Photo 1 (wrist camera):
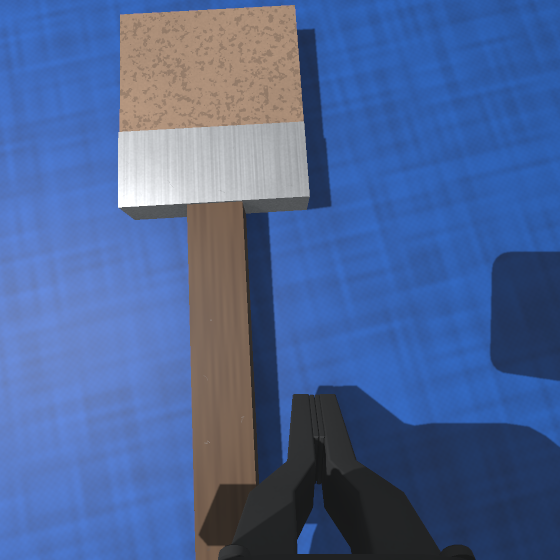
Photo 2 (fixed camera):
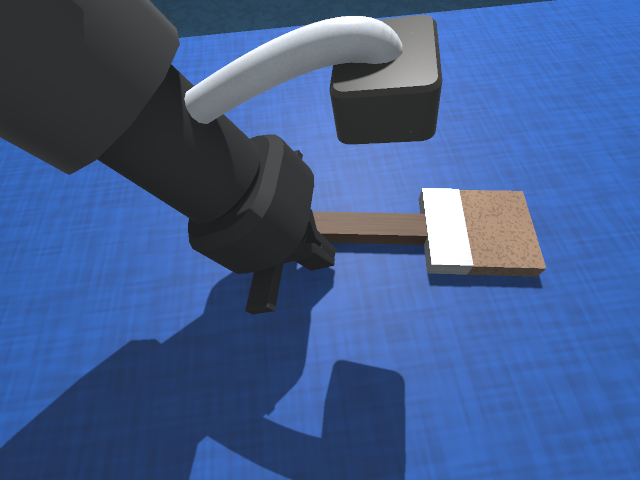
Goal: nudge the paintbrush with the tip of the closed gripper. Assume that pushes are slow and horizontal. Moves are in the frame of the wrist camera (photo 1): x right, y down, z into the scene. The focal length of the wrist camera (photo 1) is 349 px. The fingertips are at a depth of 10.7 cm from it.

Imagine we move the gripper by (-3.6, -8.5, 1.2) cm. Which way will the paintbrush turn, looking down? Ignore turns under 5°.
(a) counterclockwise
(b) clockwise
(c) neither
c

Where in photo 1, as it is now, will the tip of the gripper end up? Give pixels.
(203, 154)
